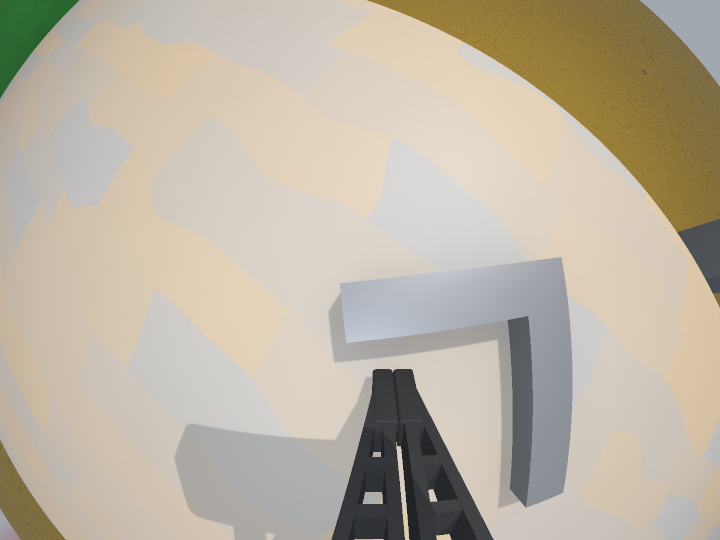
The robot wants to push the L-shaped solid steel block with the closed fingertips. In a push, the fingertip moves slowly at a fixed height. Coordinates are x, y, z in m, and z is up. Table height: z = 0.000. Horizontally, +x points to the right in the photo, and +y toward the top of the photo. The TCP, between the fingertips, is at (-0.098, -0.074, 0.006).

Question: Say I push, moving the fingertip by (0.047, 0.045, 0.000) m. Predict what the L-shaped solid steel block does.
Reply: It slides, and turns clockwise by about 35° (seen from above).
